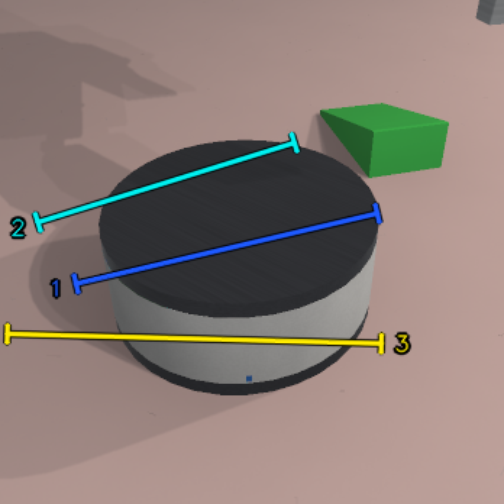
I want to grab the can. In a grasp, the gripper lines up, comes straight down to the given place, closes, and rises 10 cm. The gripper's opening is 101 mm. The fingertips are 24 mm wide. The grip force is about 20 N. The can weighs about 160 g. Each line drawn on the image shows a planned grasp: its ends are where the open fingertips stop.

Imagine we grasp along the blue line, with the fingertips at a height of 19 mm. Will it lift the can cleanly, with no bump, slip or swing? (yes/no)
yes
